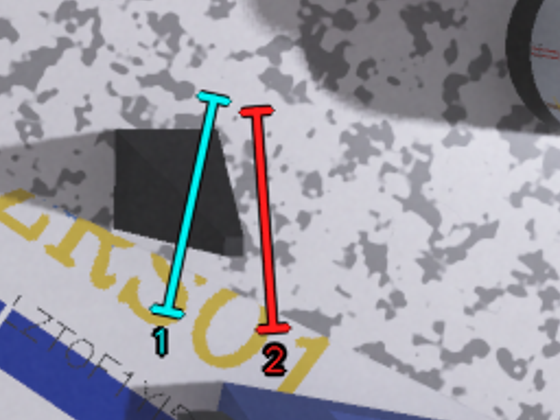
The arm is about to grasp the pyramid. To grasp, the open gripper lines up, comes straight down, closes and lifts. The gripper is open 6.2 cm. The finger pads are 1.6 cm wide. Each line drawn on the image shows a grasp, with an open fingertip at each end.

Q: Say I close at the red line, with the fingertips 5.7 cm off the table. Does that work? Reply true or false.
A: false
